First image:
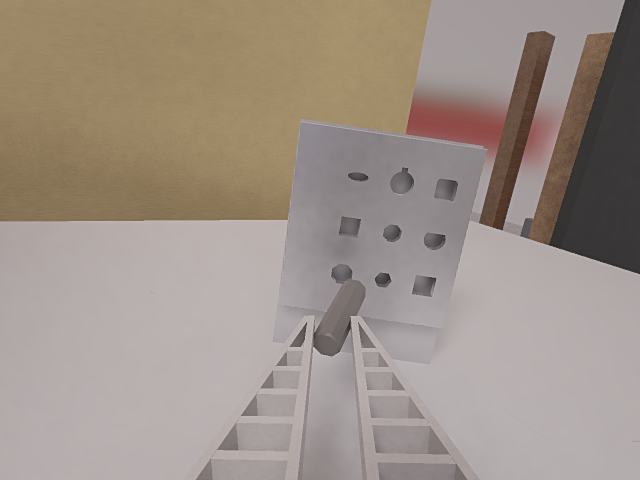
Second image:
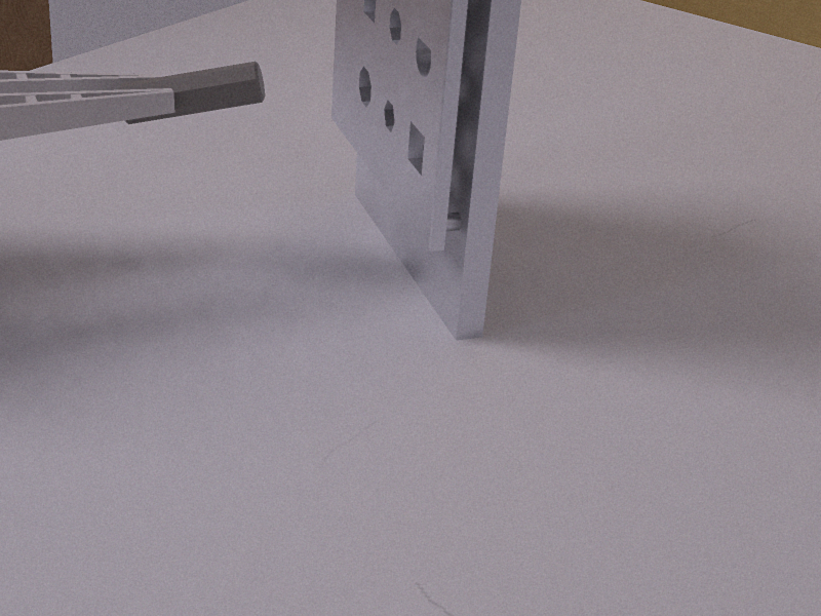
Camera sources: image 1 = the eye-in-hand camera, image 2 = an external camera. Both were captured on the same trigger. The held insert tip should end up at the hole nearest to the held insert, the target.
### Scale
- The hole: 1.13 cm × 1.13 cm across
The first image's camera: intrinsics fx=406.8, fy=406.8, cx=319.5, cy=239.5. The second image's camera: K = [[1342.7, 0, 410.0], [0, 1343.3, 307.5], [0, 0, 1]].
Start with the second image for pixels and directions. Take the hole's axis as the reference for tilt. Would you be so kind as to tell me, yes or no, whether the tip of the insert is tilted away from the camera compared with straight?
No
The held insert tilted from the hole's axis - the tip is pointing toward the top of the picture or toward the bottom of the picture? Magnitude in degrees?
5.8° up
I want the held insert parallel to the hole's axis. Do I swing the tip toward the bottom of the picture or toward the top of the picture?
Down
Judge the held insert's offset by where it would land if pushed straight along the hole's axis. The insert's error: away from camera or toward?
Toward the camera.
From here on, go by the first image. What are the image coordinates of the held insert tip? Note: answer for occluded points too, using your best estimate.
x=354, y=289
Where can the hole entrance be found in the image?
x=341, y=274
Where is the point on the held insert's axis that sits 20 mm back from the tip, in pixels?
x=341, y=314
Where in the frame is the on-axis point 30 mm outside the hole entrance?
x=343, y=296
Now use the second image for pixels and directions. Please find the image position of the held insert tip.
x=261, y=81
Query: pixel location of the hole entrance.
x=365, y=86
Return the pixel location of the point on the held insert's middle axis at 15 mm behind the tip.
x=210, y=89
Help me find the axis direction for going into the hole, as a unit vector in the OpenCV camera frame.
[0.94, -0.11, 0.32]
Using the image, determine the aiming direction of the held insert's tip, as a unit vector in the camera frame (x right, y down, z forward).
[0.99, -0.16, -0.04]
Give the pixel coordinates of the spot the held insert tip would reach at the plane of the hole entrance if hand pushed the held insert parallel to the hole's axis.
x=370, y=74
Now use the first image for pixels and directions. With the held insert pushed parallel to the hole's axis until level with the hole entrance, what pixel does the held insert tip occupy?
x=351, y=265
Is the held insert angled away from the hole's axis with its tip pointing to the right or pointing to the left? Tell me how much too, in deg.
19.4° right
